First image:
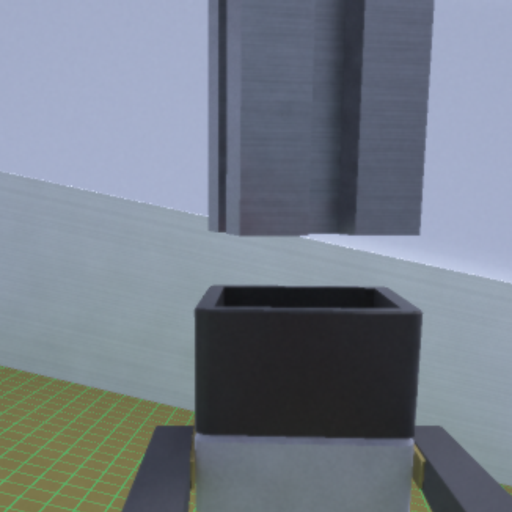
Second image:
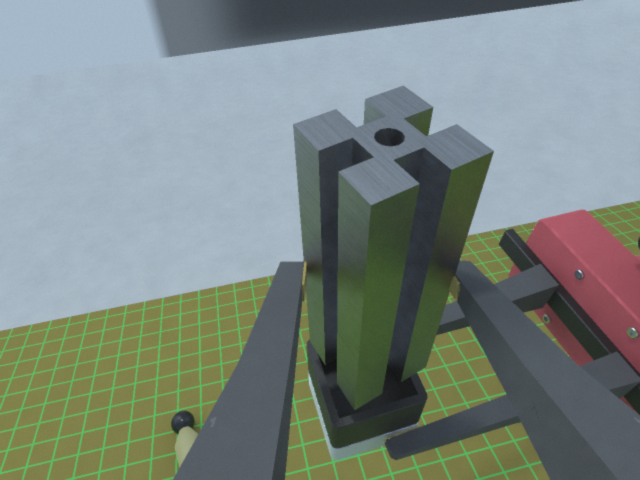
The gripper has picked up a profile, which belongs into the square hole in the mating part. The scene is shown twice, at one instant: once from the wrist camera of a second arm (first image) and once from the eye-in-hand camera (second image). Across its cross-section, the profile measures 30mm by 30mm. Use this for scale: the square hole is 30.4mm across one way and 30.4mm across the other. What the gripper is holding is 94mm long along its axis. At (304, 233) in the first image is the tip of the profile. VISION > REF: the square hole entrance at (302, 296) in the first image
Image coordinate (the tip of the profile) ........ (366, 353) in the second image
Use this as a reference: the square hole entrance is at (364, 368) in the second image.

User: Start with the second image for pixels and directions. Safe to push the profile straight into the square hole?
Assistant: No. Twist the profile 14° clockwise, as seen from its back end. Then guide it straight in.
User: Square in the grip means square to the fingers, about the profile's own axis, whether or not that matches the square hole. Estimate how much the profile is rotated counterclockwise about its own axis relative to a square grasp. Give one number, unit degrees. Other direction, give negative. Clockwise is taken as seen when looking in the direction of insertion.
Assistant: +31
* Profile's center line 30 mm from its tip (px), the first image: (309, 53)
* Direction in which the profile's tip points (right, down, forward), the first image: [0.00, 0.98, 0.22]
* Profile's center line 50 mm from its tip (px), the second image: (375, 267)
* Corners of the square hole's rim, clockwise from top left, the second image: (314, 344), (386, 325), (418, 394), (338, 418)
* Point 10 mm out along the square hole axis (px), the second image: (366, 355)
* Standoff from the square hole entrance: 11 mm
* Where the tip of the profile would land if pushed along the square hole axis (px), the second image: (364, 368)
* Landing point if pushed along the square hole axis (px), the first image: (302, 296)
